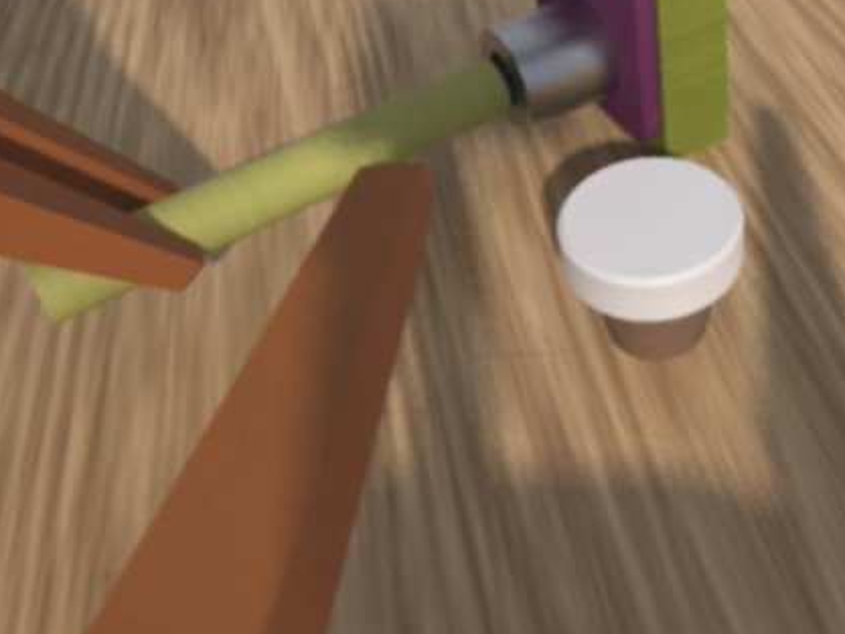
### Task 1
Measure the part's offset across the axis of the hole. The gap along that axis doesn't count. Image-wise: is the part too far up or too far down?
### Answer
Too far down
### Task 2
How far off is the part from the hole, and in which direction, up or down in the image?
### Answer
0.9 mm down
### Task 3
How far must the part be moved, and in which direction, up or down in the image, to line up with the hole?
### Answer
0.9 mm up
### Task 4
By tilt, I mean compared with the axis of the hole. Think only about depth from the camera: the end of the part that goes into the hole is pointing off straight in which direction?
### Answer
Away from the camera
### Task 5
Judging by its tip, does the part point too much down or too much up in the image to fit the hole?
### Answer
up
